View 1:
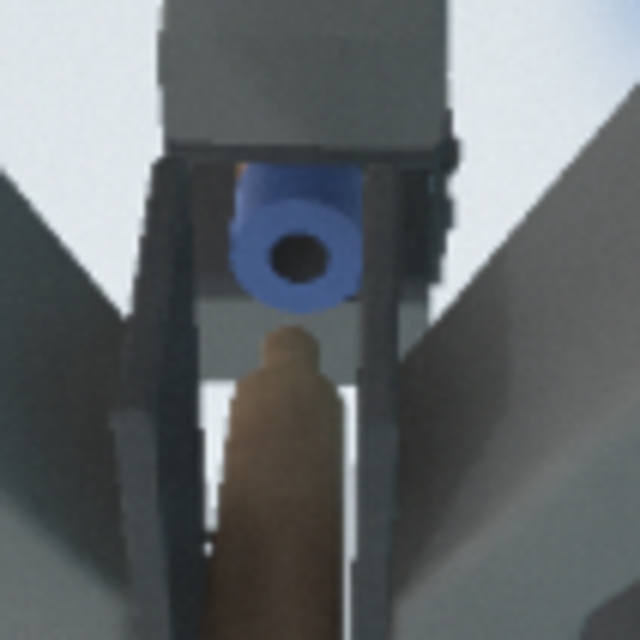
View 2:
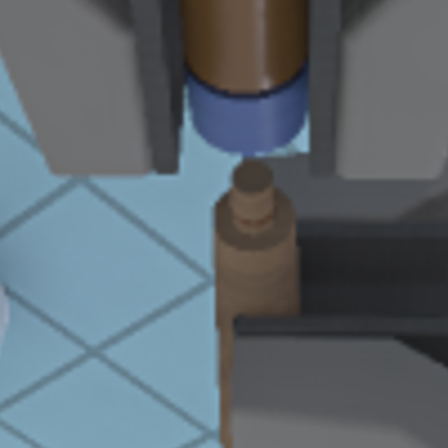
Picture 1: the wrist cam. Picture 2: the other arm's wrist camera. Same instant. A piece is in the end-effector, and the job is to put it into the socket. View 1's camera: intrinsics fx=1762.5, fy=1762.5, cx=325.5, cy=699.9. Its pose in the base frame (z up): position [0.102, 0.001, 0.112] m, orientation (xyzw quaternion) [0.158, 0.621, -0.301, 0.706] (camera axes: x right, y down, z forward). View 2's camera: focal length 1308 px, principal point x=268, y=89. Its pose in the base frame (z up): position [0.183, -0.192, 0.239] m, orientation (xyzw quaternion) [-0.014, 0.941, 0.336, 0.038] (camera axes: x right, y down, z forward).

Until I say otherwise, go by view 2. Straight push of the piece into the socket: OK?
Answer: Yes. It's lined up and straight, so guide it straight in.
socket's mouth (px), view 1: x=299, y=258
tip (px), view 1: x=291, y=347
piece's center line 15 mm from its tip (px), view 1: x=283, y=483
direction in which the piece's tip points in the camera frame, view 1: [0.03, -0.78, 0.62]
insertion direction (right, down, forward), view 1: [0.03, -0.78, 0.62]
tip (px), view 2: x=251, y=177
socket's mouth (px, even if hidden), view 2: x=249, y=108
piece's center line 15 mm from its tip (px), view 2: x=255, y=256
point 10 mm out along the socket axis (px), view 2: x=251, y=170
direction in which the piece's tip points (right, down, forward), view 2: [-0.01, -0.63, -0.77]
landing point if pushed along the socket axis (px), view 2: x=249, y=109
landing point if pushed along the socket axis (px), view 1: x=297, y=258
